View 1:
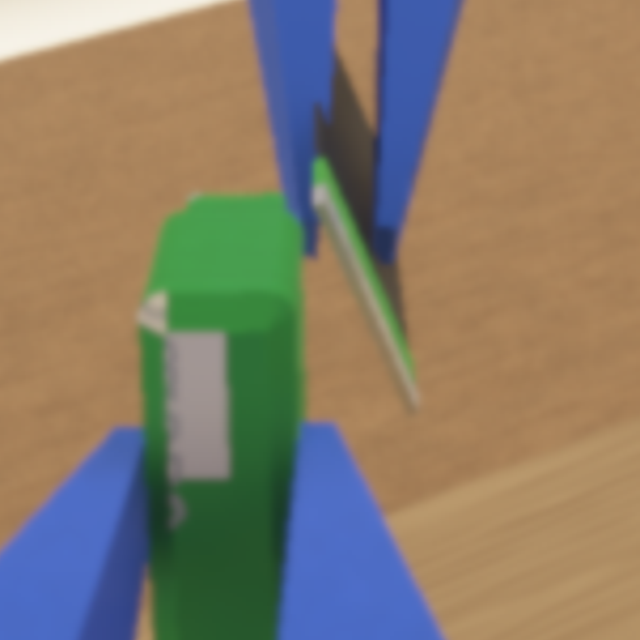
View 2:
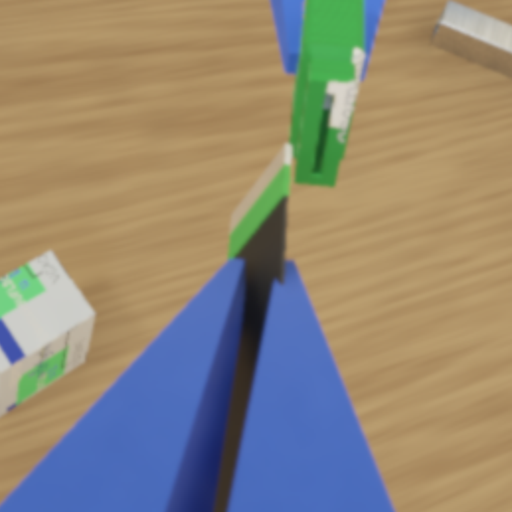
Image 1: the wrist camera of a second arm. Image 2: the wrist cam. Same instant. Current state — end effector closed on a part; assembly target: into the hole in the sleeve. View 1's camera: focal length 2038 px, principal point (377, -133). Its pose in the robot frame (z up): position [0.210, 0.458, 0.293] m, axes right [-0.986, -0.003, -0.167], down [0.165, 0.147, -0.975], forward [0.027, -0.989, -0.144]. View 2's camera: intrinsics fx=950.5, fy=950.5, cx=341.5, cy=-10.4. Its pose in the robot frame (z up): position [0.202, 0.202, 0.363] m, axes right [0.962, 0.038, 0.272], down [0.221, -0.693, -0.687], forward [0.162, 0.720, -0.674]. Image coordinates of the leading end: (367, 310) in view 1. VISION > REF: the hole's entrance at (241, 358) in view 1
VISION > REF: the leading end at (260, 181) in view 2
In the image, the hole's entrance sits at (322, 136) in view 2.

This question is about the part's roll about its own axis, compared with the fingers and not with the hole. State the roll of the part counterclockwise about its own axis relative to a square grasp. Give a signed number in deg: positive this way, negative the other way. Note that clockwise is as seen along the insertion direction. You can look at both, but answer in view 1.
-28

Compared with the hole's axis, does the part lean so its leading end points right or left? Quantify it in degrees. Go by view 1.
right, 2°

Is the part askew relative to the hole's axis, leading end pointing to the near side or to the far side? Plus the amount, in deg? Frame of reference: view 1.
far side, 1°

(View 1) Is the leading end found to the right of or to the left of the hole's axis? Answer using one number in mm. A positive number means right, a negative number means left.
+10.0

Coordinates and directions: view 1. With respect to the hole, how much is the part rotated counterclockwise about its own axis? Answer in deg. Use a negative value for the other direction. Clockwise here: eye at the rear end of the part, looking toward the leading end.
-21
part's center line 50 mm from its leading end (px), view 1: (351, 110)
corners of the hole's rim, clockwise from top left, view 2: (325, 94), (335, 95), (320, 175), (311, 174)
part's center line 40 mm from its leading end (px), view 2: (243, 421)
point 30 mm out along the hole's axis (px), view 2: (315, 290)
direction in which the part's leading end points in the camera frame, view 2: [-0.01, -0.64, 0.77]
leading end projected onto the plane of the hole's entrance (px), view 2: (265, 133)
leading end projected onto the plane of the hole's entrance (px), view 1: (367, 365)
